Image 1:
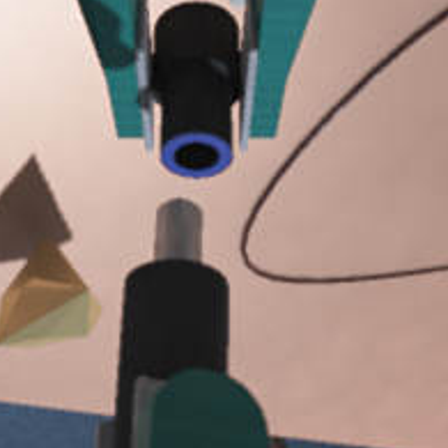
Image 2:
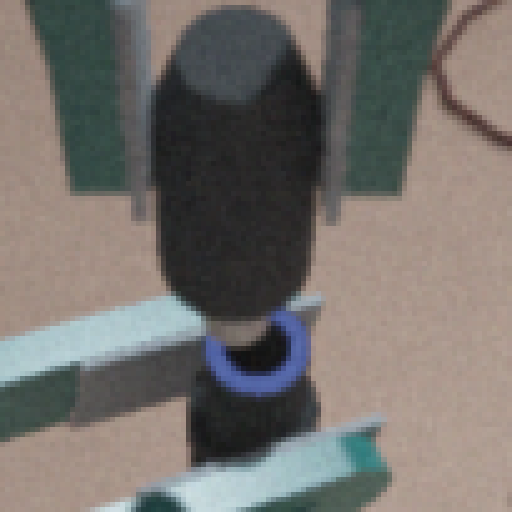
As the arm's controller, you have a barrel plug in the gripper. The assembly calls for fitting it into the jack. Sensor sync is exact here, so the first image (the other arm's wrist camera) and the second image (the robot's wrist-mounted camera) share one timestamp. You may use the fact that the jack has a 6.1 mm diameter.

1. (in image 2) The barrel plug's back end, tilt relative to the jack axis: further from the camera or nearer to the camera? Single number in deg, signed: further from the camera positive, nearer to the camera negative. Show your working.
If it were straight, the barrel plug would be seen about 29° from end-on
It's seen about 27° from end-on
Its back end leans 29 - 27 = 2° nearer to the camera, so its tip points further from the camera
Answer: -2
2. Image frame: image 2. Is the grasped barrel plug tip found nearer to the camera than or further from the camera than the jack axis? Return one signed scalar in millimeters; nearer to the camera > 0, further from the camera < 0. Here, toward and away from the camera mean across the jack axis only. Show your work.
Image 2: tip at [234, 320], jack at [257, 347]
Image 1: tip at [179, 207], jack at [196, 156]
Let g be the gap along the axis, d the offset away from image 2's camera, and s the offset to the right in image 2
s ≈ -2.0 mm
In image 2 it looks 2.1 mm out along the axis: 0.47 g + 0.88 d + 0.01 s = 2.1
In image 1 it looks 6.1 mm out along the axis: 0.78 g + 0.27 d + 0.57 s = 6.1
Solving: g = 10.4 mm, d = -3.1 mm
Answer: 3.1
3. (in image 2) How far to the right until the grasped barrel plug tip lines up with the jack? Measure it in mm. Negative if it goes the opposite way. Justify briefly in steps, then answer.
Tip at [234, 320], jack at [257, 347]
Gap along the axis ≈ 10.4 mm
Pushed straight in, it lands at [232, 377]
Its miss has a component of 23.1 px to the left
Scale that way ≈ 11.56 px/mm
Offset = 23.1 / 11.56 = 2.0 mm
Answer: 2.0
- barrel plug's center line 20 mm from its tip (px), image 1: [173, 359]
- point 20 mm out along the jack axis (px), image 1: [196, 291]
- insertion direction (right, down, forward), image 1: [0.00, -0.93, 0.37]
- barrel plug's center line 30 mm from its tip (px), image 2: [236, 117]
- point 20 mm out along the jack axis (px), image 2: [264, 227]
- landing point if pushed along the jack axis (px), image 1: [180, 140]
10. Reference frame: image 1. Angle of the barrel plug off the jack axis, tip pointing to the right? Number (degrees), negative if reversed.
1
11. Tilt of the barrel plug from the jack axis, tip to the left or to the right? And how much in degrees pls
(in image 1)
right, 1 degree
